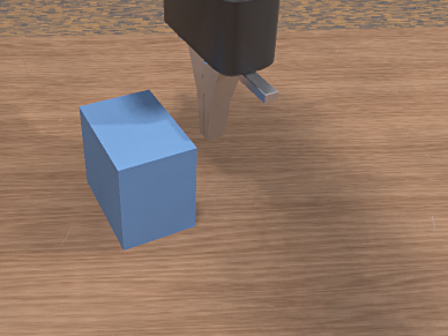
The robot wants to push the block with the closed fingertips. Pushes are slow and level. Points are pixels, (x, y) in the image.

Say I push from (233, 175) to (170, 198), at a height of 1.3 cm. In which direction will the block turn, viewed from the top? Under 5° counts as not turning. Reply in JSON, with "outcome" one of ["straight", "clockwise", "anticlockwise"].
{"outcome": "clockwise"}
